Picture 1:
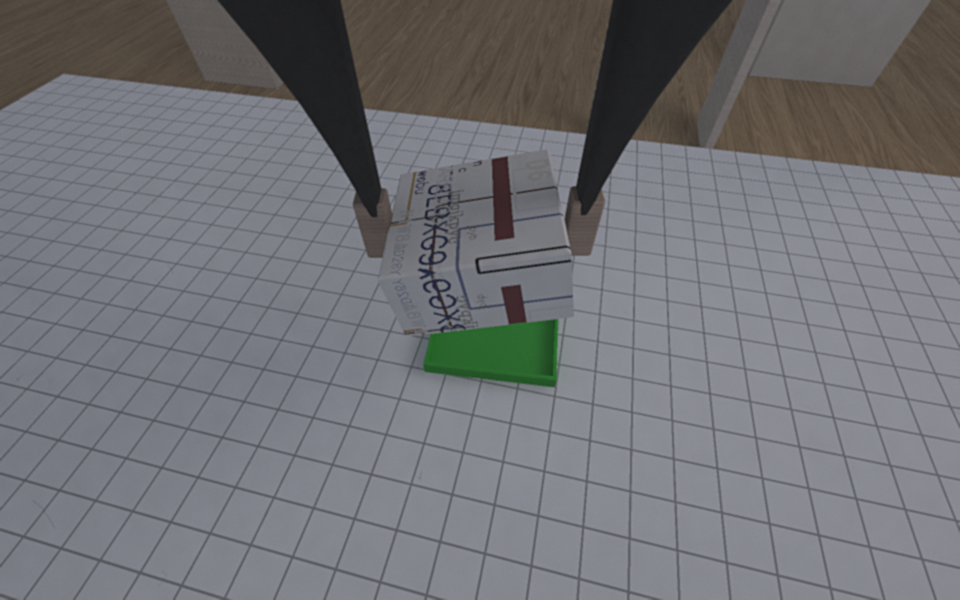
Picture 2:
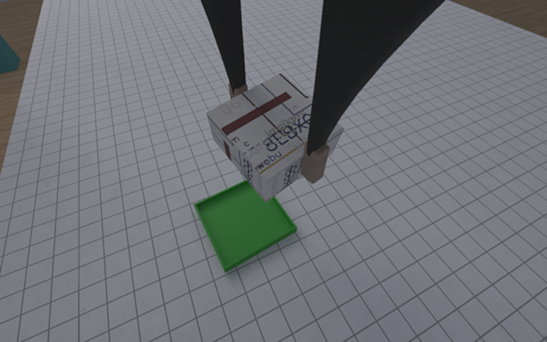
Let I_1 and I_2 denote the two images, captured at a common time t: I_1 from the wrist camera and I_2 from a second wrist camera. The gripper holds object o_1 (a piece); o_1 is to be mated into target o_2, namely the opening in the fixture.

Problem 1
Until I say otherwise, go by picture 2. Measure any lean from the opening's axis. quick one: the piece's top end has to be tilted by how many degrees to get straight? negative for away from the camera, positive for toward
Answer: -11°

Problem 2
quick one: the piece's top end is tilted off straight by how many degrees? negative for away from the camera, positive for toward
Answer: +11°

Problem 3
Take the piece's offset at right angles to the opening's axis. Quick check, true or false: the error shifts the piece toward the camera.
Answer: False

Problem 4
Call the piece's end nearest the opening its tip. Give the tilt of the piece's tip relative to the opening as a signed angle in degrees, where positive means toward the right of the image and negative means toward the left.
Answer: -2°

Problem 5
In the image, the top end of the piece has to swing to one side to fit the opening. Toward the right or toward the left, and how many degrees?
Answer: Toward the left, 2°

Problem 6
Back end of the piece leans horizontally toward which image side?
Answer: Right

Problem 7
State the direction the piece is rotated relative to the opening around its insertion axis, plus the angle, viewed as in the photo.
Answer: counterclockwise, 8°

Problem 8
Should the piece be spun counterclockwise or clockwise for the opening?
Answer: Clockwise

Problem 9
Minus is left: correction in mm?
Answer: -25 mm

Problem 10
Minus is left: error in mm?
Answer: 25 mm

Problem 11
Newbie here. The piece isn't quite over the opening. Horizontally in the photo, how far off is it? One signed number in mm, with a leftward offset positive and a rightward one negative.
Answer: -25 mm
